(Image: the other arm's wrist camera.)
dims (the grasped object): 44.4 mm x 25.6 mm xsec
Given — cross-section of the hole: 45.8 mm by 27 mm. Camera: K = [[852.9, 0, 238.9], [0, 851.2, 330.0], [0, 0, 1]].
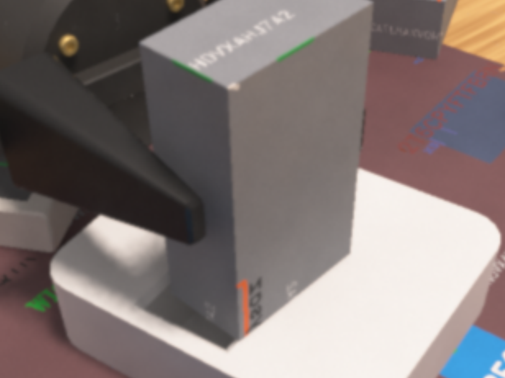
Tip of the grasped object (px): [262, 273]
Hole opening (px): [233, 272]
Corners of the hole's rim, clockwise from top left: [143, 303], [240, 209], [318, 243], [225, 345]
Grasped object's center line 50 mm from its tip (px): [260, 118]
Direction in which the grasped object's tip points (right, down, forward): [0.03, 0.67, 0.75]
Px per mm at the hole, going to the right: 3.6

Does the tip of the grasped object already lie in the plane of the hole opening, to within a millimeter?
Yes
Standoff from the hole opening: 0.2 mm
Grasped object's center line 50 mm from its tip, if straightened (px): [260, 118]
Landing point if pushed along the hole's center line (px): [262, 273]
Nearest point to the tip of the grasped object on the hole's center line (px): [233, 272]

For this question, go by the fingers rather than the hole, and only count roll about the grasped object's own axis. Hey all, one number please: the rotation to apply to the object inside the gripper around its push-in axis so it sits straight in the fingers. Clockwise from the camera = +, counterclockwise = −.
7°

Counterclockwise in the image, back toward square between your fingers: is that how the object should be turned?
No

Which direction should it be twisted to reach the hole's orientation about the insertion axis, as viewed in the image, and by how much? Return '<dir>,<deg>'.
counterclockwise,10

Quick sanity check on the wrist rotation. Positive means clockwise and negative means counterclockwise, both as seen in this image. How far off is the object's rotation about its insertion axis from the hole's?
10°
